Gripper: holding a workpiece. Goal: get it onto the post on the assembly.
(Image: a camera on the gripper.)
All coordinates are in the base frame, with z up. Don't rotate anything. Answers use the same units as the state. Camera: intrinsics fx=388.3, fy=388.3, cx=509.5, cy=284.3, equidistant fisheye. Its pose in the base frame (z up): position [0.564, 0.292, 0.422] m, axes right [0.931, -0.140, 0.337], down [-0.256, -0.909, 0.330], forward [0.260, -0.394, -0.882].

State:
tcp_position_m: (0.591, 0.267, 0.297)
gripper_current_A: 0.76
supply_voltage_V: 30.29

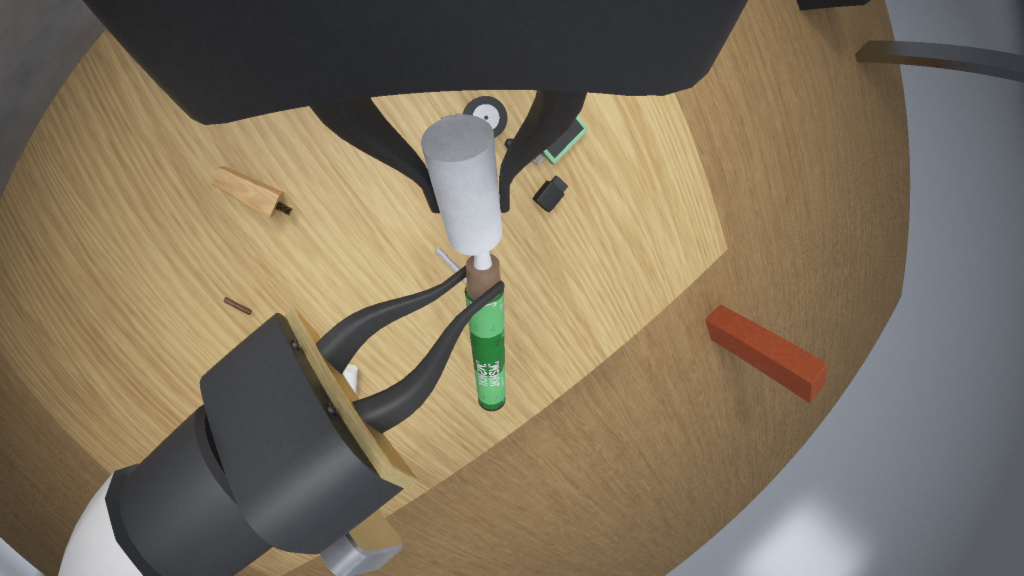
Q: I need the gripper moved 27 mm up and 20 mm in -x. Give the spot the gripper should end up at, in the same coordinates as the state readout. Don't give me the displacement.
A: (0.571, 0.267, 0.324)
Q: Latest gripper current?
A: 0.76 A
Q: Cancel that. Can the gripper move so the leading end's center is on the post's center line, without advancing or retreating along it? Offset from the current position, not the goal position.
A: (0.005, 0.004, -0.009)
